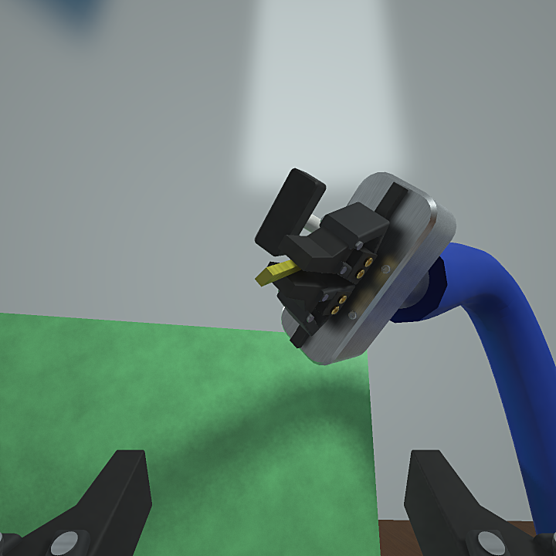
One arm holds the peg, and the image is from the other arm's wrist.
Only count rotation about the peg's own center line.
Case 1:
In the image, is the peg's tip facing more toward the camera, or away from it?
Toward

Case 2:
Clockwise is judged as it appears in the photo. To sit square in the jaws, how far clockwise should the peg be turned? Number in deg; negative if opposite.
-14
